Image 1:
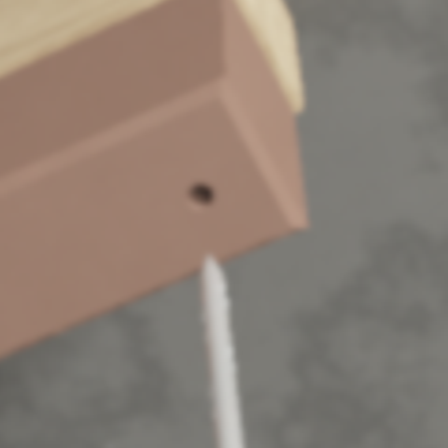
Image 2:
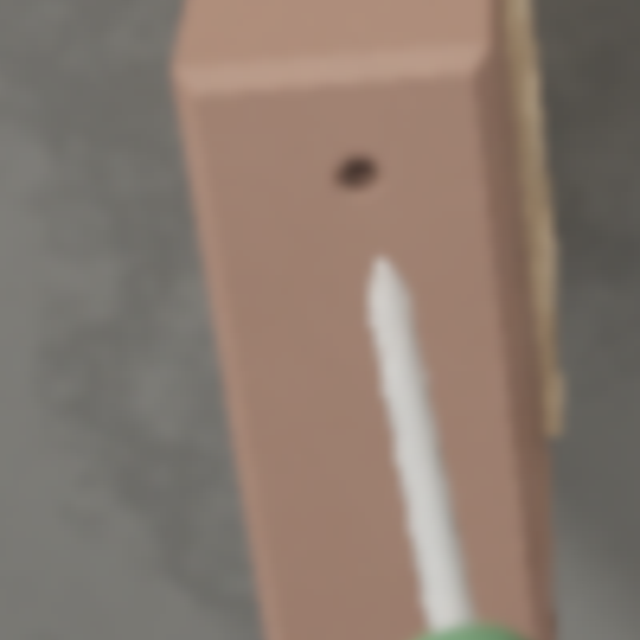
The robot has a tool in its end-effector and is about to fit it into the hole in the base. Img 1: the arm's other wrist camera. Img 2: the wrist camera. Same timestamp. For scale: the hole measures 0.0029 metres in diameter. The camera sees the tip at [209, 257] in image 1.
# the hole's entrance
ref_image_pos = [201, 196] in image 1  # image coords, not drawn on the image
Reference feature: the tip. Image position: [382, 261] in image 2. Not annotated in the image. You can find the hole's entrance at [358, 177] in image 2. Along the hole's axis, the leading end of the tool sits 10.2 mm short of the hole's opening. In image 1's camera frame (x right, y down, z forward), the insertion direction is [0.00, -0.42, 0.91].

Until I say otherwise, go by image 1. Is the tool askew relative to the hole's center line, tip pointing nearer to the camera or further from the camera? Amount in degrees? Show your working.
If it were straight, the tool would be seen about 32° from end-on
It's seen about 39° from end-on
Its tail end leans 39 - 32 = 7° further from the camera, so its tip points nearer to the camera
Answer: nearer, 7°

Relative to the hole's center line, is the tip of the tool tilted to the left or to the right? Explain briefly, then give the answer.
Tip at [209, 257]
20 mm back along its center line: [223, 388]
If it were straight, that would be at [210, 367]
The difference has a component of 12.6 px to the right
At about 10.33 px/mm, that's 12.6 / 10.33 = 1.2 mm
Its tail end leans asin(1.2 / 20) = 3° that way, so its tip points to the left
Answer: left

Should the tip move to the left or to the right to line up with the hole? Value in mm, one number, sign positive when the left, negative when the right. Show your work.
Tip at [209, 257], hole at [201, 196]
Gap along the axis ≈ 10.2 mm
Pushed straight in, it lands at [208, 210]
Its miss has a component of 7.2 px to the right
Scale that way ≈ 8.76 px/mm
Offset = 7.2 / 8.76 = 0.8 mm
Answer: 0.8

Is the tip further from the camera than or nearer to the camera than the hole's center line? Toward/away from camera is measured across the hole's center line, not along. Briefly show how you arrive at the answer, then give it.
Image 1: tip at [209, 257], hole at [201, 196]
Image 2: tip at [382, 261], hole at [358, 177]
Let g be the gap along the axis, d the offset away from image 1's camera, and s the offset to the right in image 1
s ≈ 0.8 mm
In image 1 it looks 6.6 mm out along the axis: 0.49 g + 0.87 d = 6.6
In image 2 it looks 1.9 mm across the axis (right is positive): 0.96 d + 0.28 s = 1.9
Solving: g = 10.4 mm, d = 1.7 mm
Answer: further

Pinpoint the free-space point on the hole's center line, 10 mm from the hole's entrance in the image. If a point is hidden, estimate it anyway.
[201, 242]

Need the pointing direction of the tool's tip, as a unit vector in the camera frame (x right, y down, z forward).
[-0.06, -0.53, 0.84]

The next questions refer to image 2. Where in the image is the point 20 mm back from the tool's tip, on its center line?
[420, 456]

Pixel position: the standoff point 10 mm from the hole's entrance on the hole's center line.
[352, 261]

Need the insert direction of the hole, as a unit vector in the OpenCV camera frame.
[0.00, -0.42, 0.91]

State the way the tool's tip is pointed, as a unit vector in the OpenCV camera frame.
[-0.14, -0.41, 0.90]

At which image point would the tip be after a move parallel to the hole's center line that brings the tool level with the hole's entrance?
[387, 175]
